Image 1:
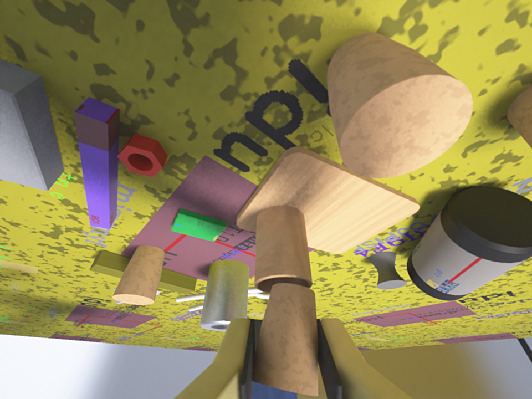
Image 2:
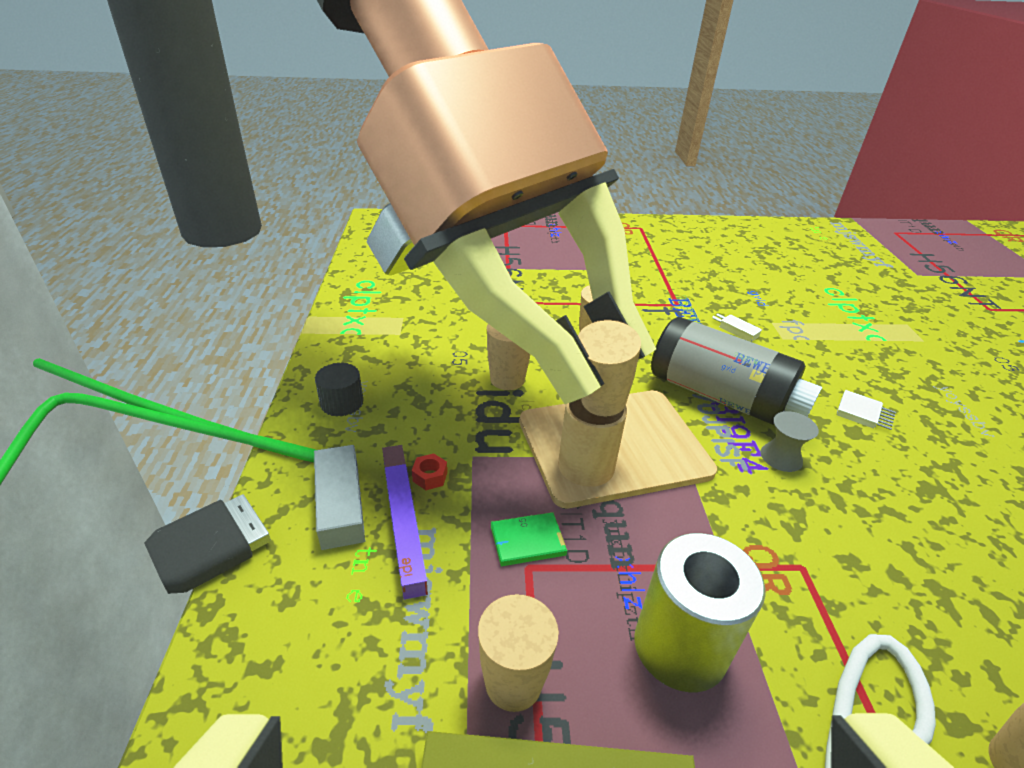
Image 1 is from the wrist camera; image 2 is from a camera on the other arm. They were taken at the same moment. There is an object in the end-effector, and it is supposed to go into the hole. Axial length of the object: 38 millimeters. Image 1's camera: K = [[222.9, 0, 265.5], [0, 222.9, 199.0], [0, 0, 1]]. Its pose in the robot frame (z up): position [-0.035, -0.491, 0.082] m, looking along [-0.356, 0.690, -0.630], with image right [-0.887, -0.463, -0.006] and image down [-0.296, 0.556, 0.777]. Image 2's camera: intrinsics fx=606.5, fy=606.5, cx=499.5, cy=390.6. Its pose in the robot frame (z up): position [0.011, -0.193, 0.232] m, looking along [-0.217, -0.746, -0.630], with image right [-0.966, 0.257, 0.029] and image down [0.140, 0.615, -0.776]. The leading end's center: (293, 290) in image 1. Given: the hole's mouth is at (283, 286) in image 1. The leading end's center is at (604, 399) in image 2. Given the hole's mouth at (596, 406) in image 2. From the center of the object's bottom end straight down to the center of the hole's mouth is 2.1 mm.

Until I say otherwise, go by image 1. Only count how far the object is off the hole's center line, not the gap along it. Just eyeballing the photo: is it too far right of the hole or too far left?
It's too far right.
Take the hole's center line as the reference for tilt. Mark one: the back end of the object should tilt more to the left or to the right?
right
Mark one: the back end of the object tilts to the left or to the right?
left
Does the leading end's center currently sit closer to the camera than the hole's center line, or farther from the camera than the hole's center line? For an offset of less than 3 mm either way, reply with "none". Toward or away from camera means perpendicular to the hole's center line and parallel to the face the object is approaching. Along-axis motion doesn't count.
none
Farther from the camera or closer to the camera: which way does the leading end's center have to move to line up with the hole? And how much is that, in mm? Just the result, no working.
Closer, 0.7 mm
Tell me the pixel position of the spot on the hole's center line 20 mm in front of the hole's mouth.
(285, 331)
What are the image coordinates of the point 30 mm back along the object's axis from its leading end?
(285, 363)
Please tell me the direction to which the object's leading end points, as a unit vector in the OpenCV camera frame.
[0.18, -0.79, 0.59]
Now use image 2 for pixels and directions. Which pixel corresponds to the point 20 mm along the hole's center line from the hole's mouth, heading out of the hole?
(602, 373)
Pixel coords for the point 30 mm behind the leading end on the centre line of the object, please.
(607, 354)
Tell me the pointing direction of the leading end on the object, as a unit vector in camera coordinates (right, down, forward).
[0.07, 0.67, 0.74]
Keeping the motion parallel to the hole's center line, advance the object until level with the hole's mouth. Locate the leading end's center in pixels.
(603, 402)
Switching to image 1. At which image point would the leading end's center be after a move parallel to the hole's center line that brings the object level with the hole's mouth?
(292, 286)
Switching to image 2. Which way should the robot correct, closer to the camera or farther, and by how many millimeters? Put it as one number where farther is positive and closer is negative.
-3.9 mm
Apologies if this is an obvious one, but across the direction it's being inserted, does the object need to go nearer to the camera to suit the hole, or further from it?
nearer
